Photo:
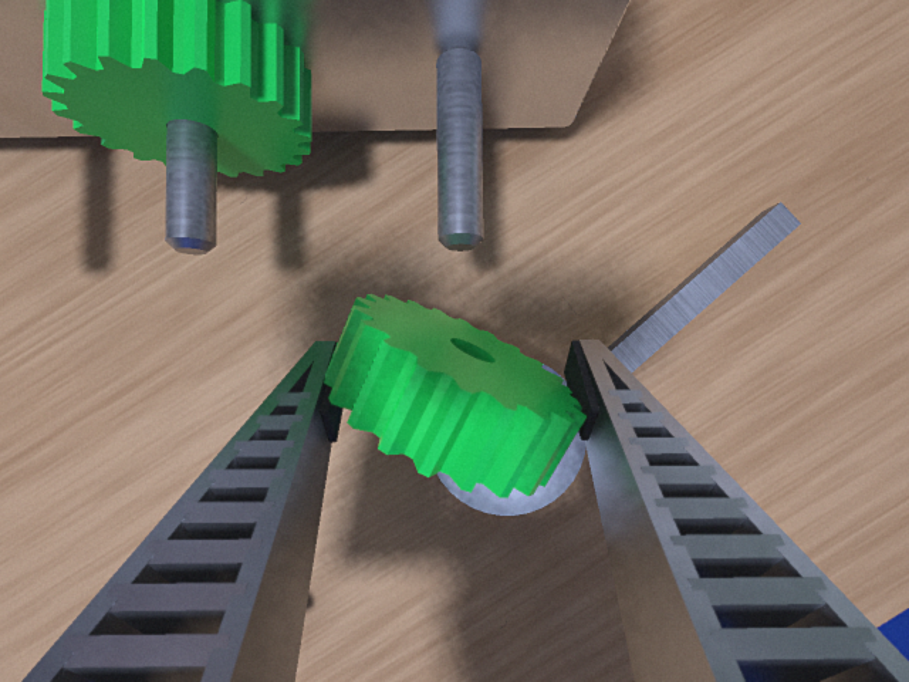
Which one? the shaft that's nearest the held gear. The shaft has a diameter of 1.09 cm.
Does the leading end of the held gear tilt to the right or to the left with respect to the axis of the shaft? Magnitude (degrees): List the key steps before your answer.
Leading end at (472, 350)
10 mm back along its center line: (453, 388)
If it were straight, that would be at (473, 395)
The difference has a component of 19.6 px to the left
At about 4.45 px/mm, that's 19.6 / 4.45 = 4.4 mm
Its back end leans asin(4.4 / 10) = 26° that way, so its leading end points to the right
Answer: right, 26°
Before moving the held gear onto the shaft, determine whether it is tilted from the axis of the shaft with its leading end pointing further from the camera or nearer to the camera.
nearer
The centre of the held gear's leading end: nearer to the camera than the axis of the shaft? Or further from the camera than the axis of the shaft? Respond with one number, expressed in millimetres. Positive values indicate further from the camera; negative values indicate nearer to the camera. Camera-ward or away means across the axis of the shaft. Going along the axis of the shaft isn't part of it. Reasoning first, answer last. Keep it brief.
Leading end at (472, 350), shaft at (460, 247)
Gap along the axis ≈ 24.8 mm
Pushed straight on, it lands at (471, 240)
Its miss has a component of 7.3 px nearer to the camera
Scale that way ≈ 1.12 px/mm
Offset = 7.3 / 1.12 = 6.5 mm
Answer: -6.5
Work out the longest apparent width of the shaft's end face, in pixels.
29 px
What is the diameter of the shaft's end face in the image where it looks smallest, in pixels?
7 px
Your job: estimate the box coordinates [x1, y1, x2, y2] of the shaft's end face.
[446, 243, 475, 251]
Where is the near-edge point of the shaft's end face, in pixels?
(460, 243)
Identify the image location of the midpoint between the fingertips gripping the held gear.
(457, 356)
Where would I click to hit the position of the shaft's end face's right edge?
(475, 247)
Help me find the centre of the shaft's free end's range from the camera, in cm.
11.6 cm
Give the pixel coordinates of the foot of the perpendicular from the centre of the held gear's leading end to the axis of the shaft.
(461, 351)
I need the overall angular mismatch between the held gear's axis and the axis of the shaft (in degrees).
31°
